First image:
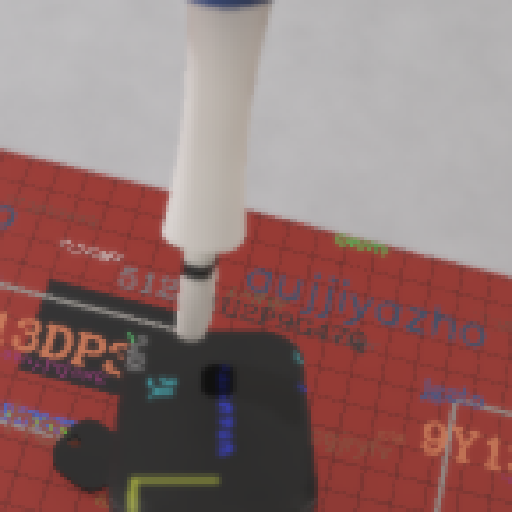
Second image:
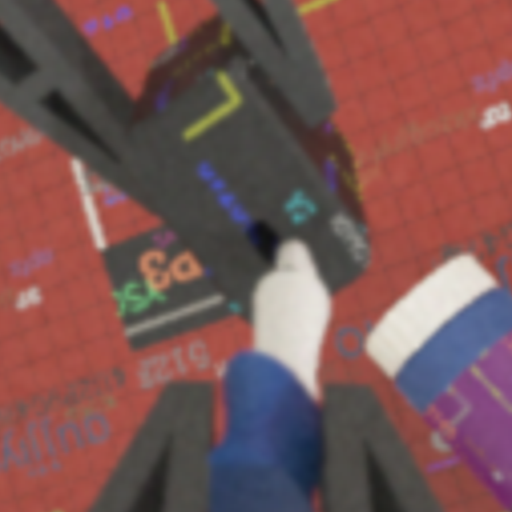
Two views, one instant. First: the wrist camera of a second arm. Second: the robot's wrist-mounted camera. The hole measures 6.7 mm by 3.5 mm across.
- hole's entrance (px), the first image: (218, 380)
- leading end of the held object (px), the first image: (193, 326)
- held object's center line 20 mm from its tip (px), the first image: (213, 149)
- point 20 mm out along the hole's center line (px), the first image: (218, 206)
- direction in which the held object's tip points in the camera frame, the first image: [-0.10, 0.88, 0.47]
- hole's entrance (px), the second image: (267, 242)
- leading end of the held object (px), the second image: (298, 262)
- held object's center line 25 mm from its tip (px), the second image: (284, 363)
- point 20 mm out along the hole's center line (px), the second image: (266, 305)
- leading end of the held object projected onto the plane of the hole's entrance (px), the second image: (297, 248)
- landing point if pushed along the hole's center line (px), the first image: (193, 365)
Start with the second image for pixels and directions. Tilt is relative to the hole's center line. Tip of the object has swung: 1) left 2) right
2
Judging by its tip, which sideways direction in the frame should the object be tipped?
Left
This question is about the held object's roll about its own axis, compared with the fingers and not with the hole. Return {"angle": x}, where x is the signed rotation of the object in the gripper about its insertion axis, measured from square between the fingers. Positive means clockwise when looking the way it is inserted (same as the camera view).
{"angle": -24}
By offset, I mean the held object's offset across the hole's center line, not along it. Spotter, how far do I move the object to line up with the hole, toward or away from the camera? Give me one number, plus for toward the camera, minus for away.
+1.0 mm
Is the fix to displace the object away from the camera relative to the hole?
No
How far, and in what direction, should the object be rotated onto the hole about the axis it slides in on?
13 degrees counterclockwise
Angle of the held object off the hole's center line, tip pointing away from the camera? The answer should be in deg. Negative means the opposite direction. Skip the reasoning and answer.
-4
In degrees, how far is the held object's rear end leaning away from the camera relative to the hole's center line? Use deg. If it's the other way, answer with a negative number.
4
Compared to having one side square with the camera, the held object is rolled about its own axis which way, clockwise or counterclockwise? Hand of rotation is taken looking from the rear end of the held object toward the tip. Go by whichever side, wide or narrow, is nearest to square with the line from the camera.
counterclockwise
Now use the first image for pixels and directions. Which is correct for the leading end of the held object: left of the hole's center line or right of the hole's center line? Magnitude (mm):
2.6 mm left
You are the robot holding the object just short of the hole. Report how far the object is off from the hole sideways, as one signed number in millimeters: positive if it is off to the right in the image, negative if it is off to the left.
-2.6 mm
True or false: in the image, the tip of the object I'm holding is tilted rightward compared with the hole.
False
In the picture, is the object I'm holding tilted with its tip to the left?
Yes
